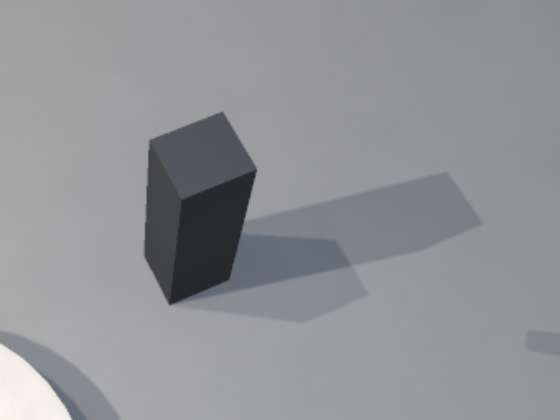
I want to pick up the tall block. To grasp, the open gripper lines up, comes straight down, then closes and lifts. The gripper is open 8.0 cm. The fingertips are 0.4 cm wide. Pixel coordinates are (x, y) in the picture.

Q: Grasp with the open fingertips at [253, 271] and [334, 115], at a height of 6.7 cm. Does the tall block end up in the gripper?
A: No
